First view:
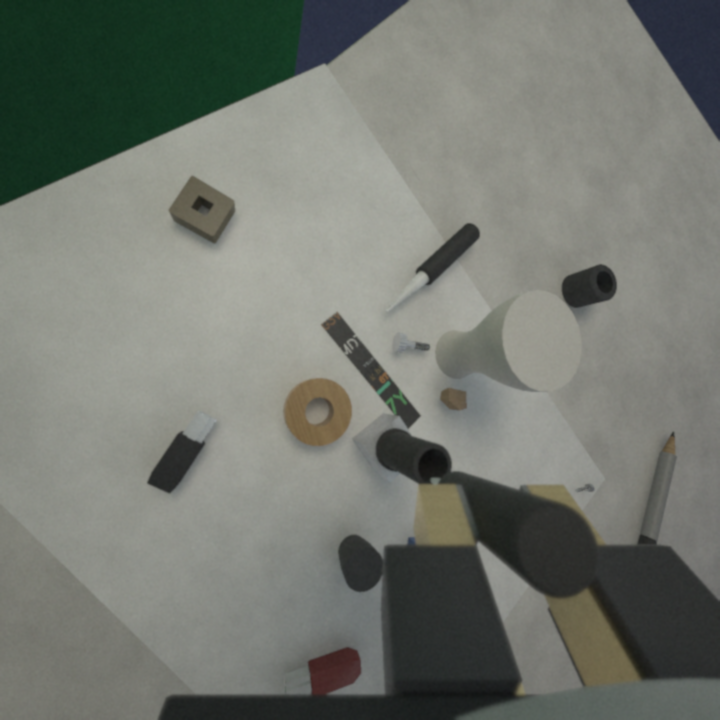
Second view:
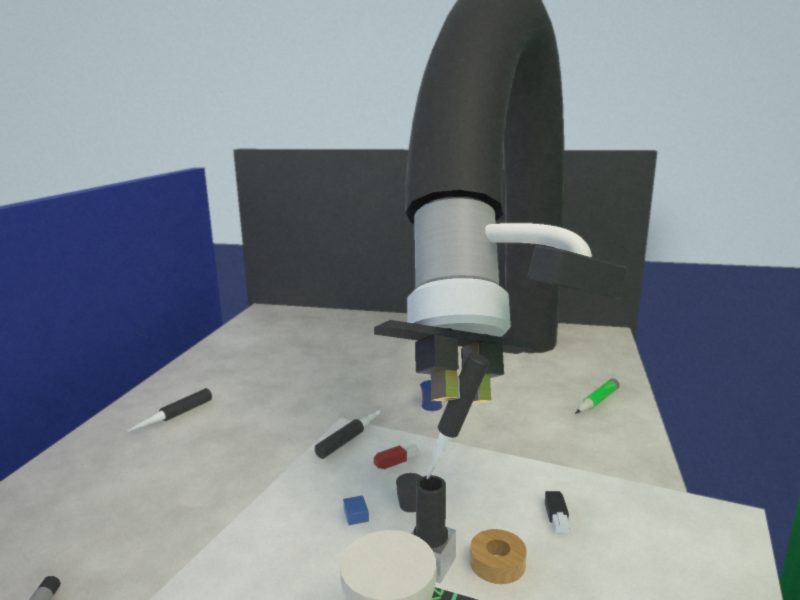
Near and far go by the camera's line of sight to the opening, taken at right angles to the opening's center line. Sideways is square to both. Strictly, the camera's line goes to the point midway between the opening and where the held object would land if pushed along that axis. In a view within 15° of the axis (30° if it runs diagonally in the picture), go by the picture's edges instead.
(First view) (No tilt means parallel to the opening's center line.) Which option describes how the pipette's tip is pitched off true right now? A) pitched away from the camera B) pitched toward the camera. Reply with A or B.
A
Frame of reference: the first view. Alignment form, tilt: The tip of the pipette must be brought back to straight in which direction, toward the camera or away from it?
The tip must be brought back 20° toward the camera.
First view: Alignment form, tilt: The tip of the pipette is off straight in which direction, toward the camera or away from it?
The tip is off straight by 20° away from the camera.
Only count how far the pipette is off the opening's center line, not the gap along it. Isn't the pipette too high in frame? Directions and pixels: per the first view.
No
